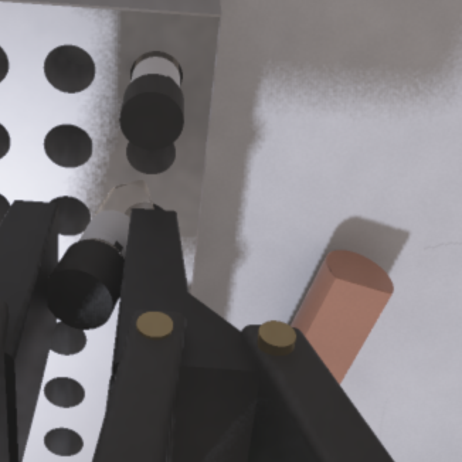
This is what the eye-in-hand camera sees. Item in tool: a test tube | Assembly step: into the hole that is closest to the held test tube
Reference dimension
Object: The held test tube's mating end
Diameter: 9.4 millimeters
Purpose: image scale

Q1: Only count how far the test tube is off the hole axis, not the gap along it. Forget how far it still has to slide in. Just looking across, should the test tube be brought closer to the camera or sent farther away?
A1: closer

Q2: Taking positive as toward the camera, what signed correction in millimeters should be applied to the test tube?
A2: +2 mm

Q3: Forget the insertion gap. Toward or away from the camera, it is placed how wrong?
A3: Too far away from the camera

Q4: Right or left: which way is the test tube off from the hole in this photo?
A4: It's off to the left.

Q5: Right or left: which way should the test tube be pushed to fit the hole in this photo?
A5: It should be pushed to the right.

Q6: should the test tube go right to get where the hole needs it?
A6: yes

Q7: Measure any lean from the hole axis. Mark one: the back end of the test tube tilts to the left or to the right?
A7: left

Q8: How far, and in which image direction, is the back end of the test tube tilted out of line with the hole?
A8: 12° to the left
